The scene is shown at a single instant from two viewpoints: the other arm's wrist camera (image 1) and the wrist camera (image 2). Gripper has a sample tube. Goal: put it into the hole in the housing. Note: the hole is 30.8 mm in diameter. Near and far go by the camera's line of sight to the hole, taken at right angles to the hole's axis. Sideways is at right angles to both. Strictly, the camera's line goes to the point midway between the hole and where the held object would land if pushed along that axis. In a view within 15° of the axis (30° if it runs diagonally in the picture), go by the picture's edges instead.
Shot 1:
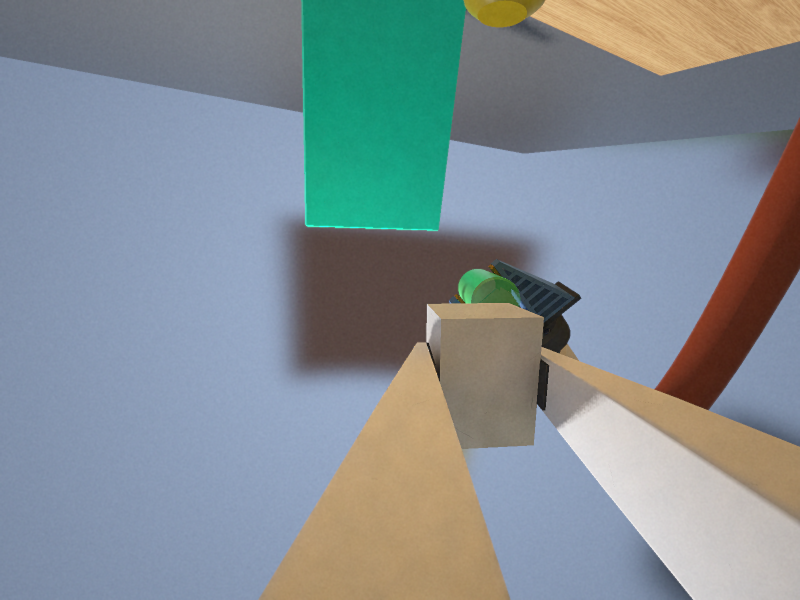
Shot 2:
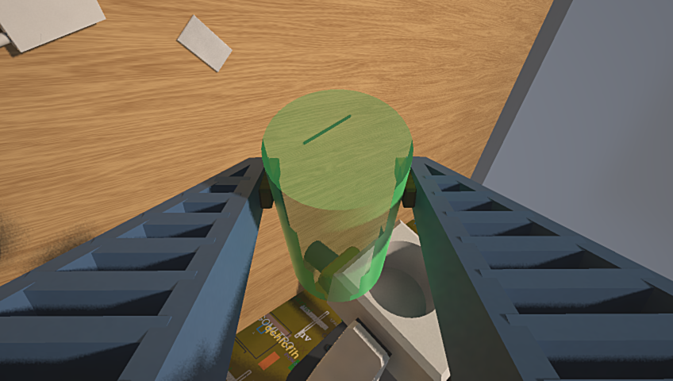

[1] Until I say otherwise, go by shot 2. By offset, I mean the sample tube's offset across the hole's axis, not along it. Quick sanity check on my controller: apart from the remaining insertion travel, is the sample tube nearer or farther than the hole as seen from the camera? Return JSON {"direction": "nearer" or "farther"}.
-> {"direction": "nearer"}

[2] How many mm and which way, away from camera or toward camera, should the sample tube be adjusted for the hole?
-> 17.6 mm away from the camera.

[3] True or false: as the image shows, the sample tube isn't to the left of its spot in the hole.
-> False

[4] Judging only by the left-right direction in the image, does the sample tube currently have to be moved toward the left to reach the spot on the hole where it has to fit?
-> No

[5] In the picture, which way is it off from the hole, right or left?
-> left

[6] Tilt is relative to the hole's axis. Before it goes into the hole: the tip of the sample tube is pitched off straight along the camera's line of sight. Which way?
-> Away from the lens

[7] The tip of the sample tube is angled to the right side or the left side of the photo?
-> It is angled to the right side.
